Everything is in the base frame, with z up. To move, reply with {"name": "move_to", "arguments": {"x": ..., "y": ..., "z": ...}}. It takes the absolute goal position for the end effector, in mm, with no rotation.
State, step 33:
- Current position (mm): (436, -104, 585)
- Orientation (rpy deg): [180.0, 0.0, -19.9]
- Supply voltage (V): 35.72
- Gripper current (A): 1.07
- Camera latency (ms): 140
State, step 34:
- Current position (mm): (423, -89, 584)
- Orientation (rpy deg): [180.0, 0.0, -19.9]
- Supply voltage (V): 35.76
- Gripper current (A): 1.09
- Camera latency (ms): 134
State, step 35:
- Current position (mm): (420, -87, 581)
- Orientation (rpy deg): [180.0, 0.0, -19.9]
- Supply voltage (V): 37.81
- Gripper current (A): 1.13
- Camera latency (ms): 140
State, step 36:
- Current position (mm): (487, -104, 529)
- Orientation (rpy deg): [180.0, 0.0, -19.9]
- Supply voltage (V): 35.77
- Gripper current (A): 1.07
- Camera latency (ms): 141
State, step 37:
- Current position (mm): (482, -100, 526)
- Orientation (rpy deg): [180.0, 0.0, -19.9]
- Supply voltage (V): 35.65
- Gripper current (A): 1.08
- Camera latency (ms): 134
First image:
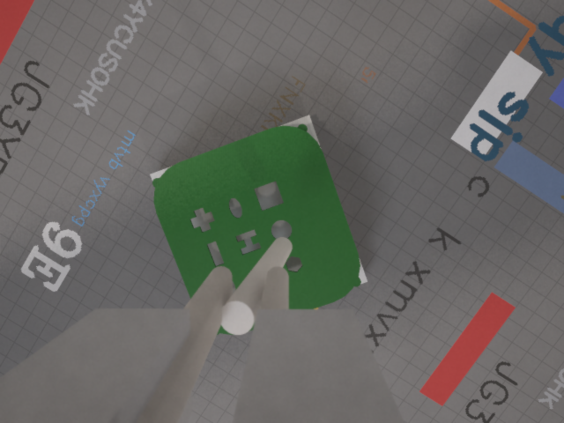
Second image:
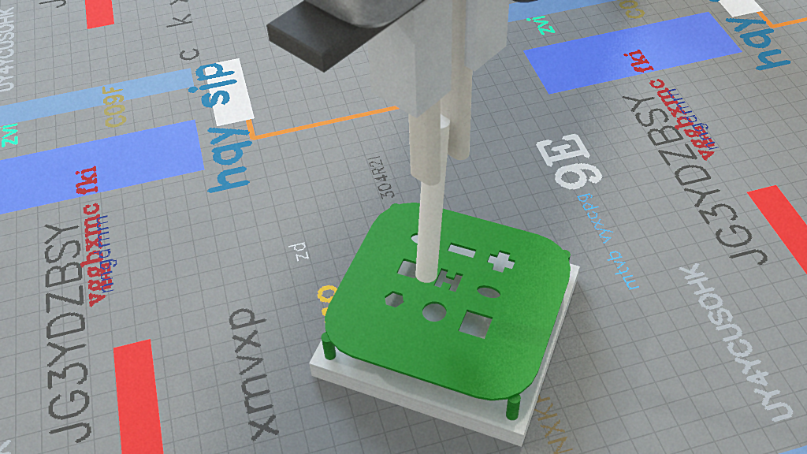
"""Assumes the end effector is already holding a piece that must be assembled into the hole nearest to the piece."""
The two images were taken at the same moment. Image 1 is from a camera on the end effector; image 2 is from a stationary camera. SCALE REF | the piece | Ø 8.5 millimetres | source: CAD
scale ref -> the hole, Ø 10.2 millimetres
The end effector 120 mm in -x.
{"name": "move_to", "arguments": {"x": 362, "y": -100, "z": 526}}
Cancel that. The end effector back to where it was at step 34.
{"name": "move_to", "arguments": {"x": 423, "y": -89, "z": 584}}
